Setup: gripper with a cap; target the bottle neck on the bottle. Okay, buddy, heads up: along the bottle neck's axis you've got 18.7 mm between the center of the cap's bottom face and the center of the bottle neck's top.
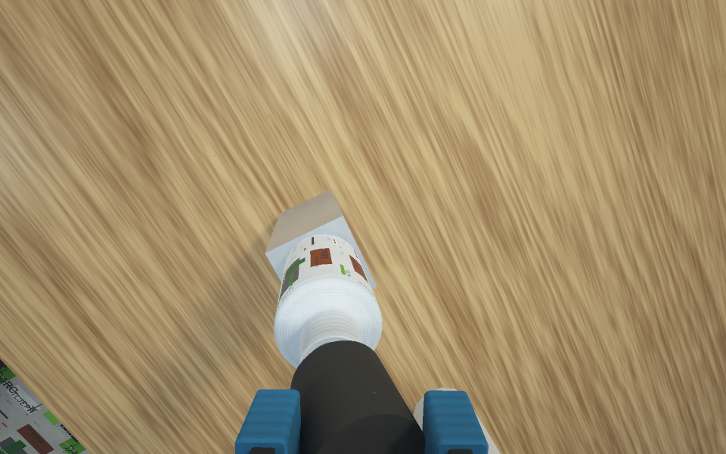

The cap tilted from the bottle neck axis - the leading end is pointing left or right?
Left
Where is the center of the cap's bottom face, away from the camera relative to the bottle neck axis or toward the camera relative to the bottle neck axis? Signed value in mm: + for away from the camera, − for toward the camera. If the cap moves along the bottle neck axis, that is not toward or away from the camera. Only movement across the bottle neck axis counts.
-7.5
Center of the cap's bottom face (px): [338, 382]
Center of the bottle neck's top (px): [333, 366]
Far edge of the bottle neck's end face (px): [337, 394]
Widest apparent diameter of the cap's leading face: 97 px
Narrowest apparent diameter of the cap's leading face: 77 px
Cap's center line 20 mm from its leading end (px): [357, 436]
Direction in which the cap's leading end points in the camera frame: [-0.29, -0.23, 0.93]
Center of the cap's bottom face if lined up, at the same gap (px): [338, 405]
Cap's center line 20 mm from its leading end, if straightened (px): [344, 437]
